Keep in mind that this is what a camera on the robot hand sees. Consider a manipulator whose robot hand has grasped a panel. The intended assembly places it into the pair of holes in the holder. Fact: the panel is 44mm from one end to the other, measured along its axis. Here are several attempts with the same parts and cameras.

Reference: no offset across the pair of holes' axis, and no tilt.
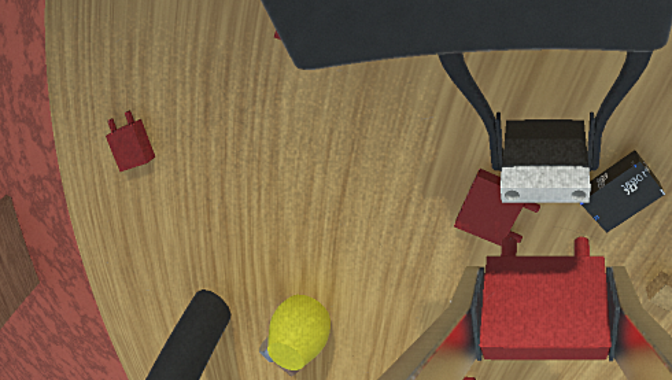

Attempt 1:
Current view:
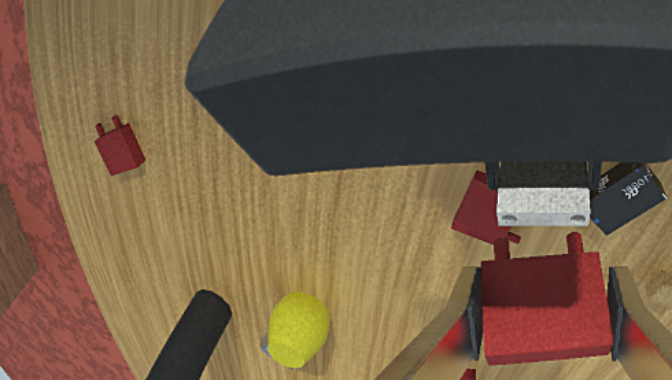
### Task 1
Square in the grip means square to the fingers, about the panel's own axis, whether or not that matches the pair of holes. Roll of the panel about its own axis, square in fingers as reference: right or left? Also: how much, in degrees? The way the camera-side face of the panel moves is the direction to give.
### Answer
0°

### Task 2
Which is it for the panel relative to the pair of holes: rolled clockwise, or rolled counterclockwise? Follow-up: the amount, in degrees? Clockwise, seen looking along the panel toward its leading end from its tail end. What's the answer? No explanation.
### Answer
0°

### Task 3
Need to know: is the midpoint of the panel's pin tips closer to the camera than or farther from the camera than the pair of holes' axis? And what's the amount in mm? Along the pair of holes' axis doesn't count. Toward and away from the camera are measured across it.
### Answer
3.6 mm closer

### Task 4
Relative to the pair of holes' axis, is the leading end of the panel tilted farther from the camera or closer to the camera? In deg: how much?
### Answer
0°

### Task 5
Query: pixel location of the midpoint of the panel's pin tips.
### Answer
(537, 238)

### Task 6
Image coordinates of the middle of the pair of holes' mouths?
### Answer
(543, 219)

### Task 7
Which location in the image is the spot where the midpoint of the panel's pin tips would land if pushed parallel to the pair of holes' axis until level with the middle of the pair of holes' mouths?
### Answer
(537, 213)
